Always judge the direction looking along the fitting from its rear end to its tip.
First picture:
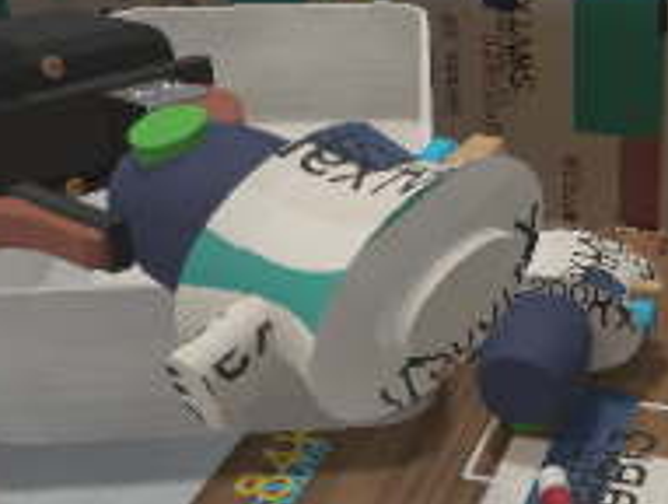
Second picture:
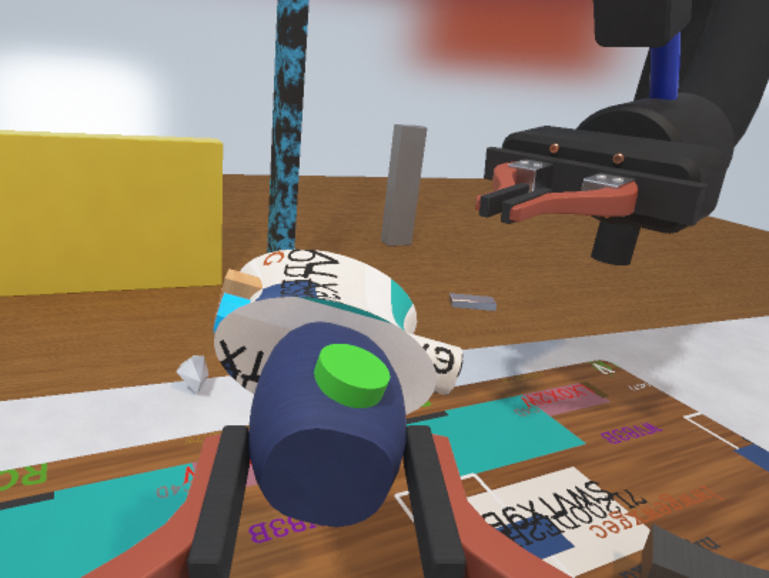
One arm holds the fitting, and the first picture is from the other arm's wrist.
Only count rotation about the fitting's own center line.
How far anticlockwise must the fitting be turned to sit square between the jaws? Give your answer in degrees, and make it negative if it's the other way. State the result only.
17
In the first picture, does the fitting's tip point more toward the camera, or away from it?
Toward
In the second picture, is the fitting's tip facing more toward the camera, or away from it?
Away
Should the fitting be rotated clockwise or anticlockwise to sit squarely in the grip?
Anticlockwise
